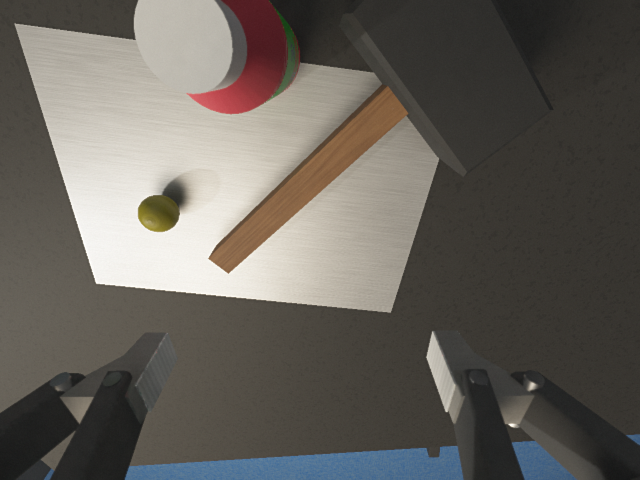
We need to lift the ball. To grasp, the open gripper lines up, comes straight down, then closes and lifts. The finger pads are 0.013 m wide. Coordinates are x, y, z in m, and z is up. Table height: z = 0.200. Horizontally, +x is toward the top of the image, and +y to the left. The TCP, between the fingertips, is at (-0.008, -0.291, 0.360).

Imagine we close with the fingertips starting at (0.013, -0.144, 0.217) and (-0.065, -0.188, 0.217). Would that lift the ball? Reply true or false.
true
